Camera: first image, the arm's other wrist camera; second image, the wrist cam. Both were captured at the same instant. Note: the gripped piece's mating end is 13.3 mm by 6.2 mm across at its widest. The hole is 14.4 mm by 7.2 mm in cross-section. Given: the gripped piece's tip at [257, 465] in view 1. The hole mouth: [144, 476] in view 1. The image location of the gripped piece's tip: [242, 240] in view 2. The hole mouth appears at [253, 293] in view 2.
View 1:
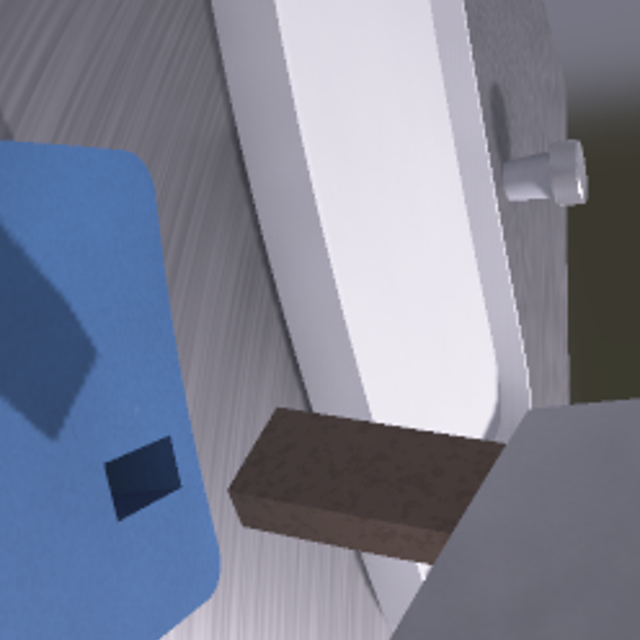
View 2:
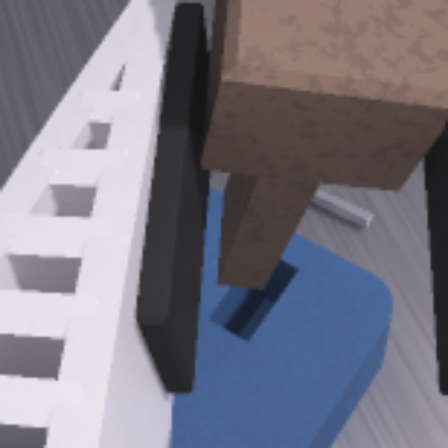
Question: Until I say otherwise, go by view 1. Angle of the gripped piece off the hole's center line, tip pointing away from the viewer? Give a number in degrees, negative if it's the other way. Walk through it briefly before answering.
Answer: If it were straight, the gripped piece would be seen about 58° from end-on
It's seen about 62° from end-on
Its rear end leans 62 - 58 = 4° away from the viewer, so its tip points toward the viewer
=> -4
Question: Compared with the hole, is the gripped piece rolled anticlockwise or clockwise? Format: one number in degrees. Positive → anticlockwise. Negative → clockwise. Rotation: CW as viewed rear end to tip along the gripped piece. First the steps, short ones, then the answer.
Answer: Across its tip, its midline runs from [233, 508] to [281, 425]
Matched to the hole, that would run from [228, 481] to [284, 450]
So it's rolled about 31° anticlockwise
=> 31
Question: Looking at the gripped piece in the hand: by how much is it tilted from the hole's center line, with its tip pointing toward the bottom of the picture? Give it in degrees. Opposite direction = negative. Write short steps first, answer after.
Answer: Tip at [257, 465]
20 mm back along its center line: [418, 494]
If it were straight, that would be at [416, 449]
The difference has a component of 45.6 px toward the bottom of the picture
At about 9.32 px/mm, that's 45.6 / 9.32 = 4.9 mm
Its rear end leans asin(4.9 / 20) = 14° that way, so its tip points toward the top of the picture
=> -14
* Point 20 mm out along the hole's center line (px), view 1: [274, 462]
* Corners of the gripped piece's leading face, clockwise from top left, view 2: [223, 193], [267, 198], [263, 290], [216, 285]
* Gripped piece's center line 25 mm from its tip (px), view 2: [275, 162]
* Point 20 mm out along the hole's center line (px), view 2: [245, 229]
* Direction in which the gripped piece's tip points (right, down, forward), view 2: [-0.21, 0.56, 0.80]
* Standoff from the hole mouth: 18.1 mm
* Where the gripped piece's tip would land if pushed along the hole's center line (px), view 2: [250, 297]
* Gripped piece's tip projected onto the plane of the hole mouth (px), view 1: [141, 478]
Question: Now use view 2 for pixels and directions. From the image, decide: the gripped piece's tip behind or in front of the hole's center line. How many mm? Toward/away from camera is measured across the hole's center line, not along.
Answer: 0.6 mm in front
